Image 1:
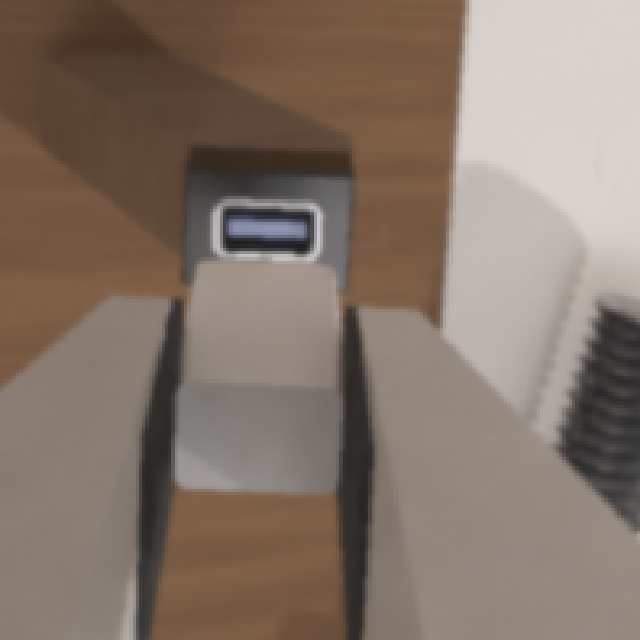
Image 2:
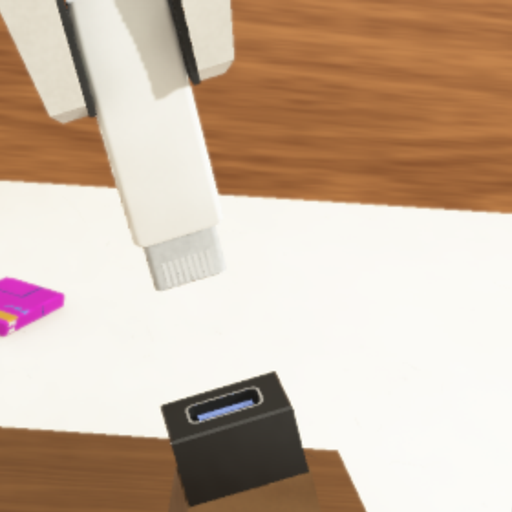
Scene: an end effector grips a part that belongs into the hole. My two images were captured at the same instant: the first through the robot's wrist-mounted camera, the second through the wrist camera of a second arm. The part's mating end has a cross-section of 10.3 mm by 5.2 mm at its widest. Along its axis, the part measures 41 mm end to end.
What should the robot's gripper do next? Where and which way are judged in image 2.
It's lined up and straight, so push it straight in.
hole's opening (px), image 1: (267, 230)
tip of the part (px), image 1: (265, 283)
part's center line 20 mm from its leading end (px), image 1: (262, 349)
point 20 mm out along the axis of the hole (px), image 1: (265, 281)
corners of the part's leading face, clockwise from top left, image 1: (212, 254), (320, 259), (318, 312), (210, 307)
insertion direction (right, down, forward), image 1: [0.01, -0.17, 0.98]
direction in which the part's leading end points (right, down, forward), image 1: [0.01, -0.17, 0.98]
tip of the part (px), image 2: (189, 276)
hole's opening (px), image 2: (224, 405)
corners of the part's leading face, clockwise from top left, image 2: (151, 280), (222, 259), (228, 271), (156, 293)
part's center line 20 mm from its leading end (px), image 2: (152, 139)
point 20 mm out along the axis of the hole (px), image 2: (190, 281)
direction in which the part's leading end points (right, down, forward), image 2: [0.27, 0.81, 0.51]
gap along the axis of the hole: 20.8 mm
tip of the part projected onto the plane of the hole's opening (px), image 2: (224, 405)
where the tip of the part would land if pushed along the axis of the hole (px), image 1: (267, 230)
